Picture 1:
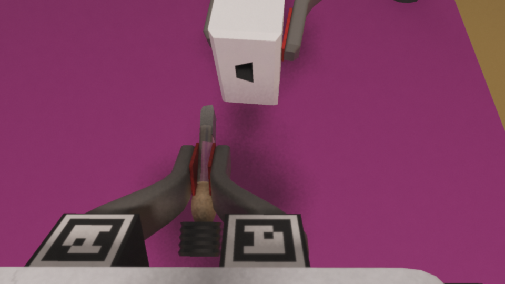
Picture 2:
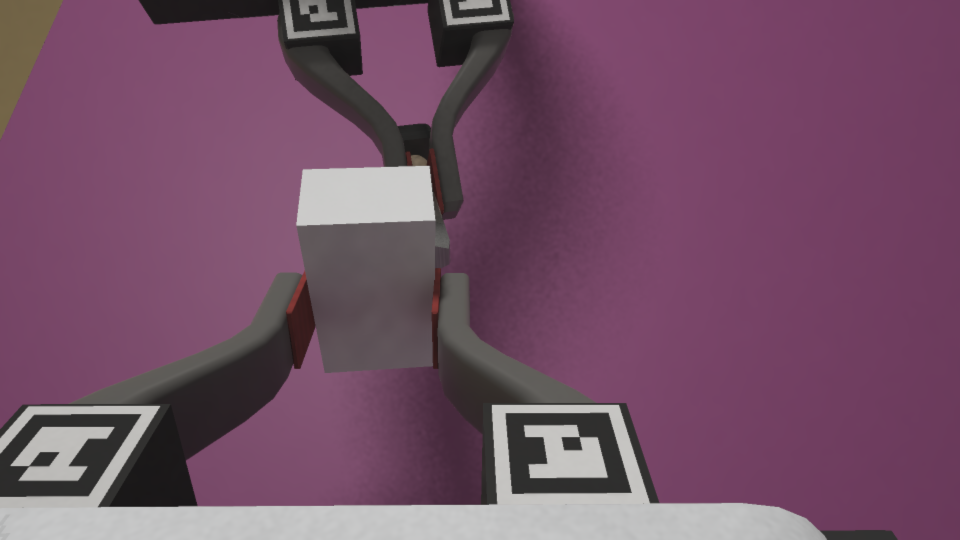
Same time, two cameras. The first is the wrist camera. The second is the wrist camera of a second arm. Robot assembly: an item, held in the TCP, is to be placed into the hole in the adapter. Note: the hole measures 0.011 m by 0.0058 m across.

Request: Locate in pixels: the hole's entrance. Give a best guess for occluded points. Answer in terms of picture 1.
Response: (244, 72)
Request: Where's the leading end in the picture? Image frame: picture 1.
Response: (208, 108)
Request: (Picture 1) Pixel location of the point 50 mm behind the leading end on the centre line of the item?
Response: (202, 255)
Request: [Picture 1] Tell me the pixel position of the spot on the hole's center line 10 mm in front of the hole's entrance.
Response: (240, 97)
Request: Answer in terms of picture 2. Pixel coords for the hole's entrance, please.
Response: (377, 235)
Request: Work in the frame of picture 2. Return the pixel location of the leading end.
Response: (441, 257)
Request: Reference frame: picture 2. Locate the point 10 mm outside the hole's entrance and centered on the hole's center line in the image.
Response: (377, 202)
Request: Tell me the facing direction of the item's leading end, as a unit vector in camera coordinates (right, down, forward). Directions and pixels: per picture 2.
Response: [0.22, 0.59, -0.77]
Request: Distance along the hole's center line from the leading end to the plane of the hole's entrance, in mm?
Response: 6.9 mm
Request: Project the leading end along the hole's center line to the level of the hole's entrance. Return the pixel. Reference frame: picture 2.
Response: (443, 280)
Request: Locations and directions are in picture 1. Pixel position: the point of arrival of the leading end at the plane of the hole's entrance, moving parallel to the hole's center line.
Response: (211, 92)
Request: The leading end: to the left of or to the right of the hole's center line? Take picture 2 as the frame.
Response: right
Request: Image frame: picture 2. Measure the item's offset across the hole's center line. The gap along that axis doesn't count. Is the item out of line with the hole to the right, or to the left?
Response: right
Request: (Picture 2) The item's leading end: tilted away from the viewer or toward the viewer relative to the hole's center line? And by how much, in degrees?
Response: toward, 8°
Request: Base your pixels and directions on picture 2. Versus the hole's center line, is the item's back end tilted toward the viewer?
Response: no
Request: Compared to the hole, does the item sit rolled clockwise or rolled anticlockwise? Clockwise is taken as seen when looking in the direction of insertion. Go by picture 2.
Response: clockwise
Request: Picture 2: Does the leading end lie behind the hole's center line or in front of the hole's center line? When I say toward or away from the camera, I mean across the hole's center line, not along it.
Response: behind
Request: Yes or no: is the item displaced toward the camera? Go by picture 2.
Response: No
